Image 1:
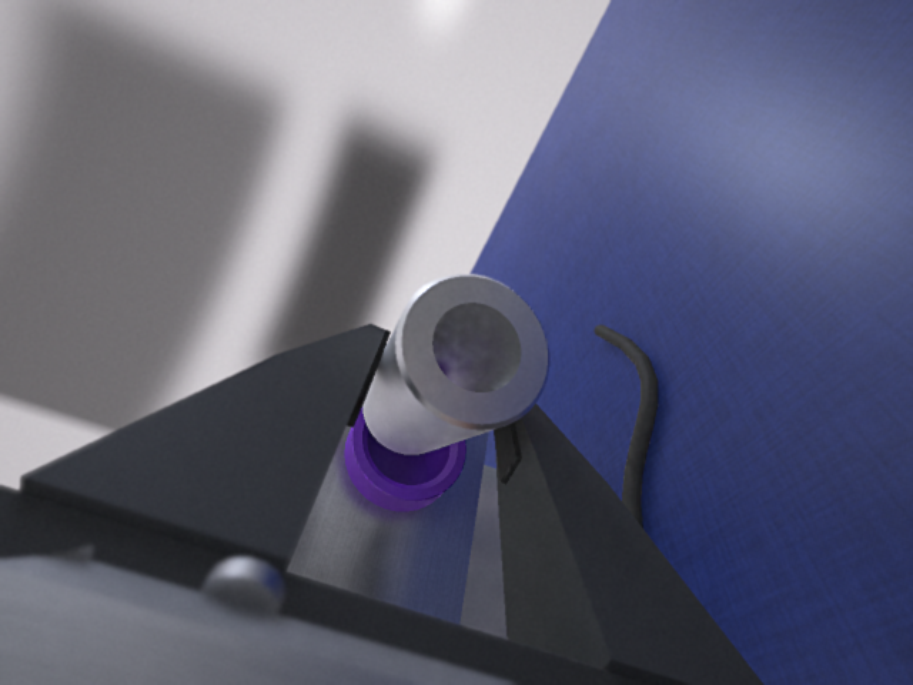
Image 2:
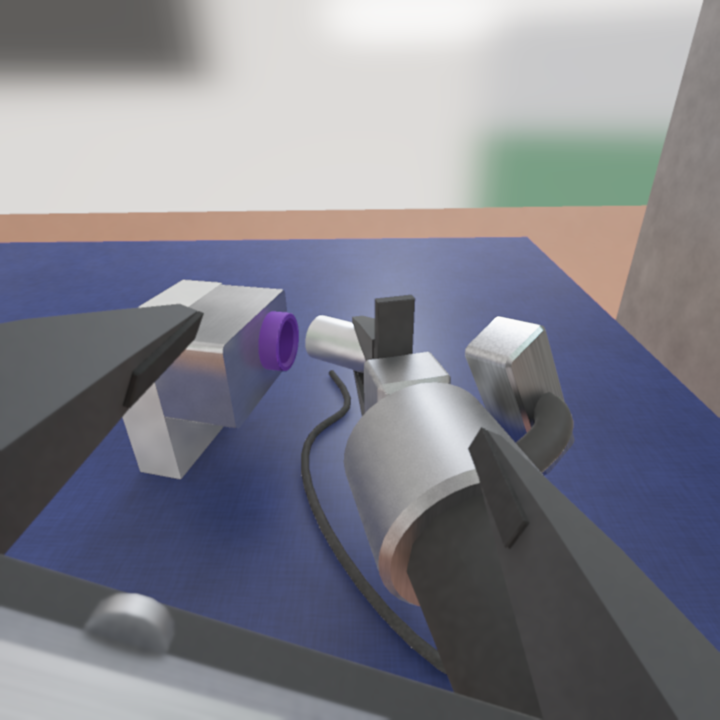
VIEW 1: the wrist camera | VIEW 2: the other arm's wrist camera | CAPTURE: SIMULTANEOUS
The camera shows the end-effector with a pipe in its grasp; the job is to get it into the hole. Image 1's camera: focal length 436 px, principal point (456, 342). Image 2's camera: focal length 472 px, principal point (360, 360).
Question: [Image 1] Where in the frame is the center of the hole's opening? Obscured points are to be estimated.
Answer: (411, 439)
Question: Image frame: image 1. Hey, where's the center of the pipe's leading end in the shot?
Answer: (412, 404)
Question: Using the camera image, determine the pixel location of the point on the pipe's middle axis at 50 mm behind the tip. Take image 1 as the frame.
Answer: (467, 355)
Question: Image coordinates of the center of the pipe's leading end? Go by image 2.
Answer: (318, 337)
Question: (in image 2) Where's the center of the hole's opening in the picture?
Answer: (288, 342)
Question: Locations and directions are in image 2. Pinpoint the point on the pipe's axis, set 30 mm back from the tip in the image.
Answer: (358, 348)
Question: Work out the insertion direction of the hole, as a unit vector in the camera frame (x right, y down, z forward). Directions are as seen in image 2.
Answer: [-0.97, -0.11, 0.22]
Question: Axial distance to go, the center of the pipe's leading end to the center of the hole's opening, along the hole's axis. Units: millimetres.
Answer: 21.1 mm
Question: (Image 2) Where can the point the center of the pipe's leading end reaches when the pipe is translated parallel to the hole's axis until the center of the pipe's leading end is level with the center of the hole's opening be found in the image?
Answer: (287, 334)
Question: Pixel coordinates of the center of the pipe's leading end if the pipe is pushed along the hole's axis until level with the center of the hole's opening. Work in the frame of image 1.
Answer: (393, 433)
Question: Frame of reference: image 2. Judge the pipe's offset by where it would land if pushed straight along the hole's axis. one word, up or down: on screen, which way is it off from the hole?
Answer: up
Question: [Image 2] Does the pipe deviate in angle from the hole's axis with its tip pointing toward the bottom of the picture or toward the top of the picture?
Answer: Up
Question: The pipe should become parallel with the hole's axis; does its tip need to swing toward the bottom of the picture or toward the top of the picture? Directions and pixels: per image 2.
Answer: Down
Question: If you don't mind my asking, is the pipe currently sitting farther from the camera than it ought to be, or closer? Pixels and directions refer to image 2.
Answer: closer
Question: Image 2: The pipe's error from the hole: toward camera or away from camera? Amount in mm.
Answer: Toward camera, 3.2 mm.
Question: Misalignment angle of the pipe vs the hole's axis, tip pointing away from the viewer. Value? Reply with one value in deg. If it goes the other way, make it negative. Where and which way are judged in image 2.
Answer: +15.3
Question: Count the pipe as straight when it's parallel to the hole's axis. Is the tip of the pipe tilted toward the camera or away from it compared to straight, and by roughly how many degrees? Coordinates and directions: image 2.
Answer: Away from the camera, 15.3°
